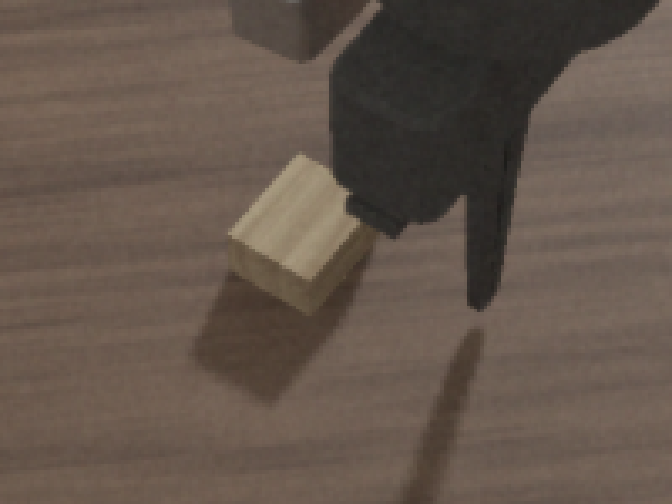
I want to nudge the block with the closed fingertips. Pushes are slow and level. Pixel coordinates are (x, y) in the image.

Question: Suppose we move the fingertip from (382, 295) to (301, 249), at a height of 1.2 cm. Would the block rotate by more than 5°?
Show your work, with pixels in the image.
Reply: In the image, it goes mostly left.
The center of mass is at (304, 234). Projected to the push's height, it's at (304, 228).
The push's line passes below the center of mass.
Pushing left, below the center of mass, turns it clockwise.
Answer: Yes.
